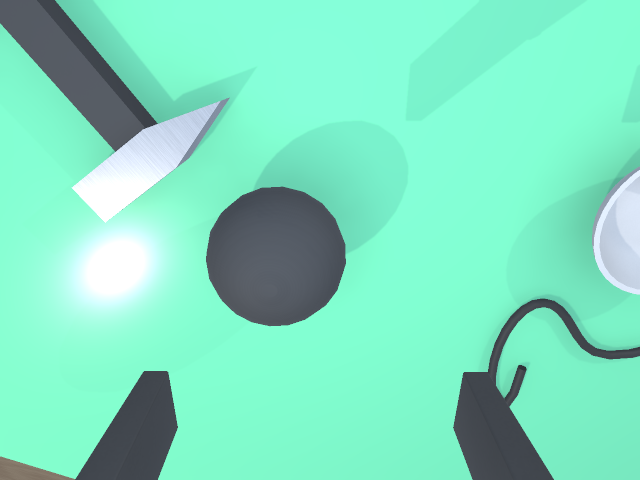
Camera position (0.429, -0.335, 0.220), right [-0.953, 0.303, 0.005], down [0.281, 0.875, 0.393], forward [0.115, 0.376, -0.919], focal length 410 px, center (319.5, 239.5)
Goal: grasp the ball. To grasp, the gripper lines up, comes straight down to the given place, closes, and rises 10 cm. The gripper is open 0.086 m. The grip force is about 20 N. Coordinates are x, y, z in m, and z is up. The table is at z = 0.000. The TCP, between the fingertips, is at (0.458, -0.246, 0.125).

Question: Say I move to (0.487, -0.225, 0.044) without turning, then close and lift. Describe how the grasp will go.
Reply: It slips out as the fingers close.
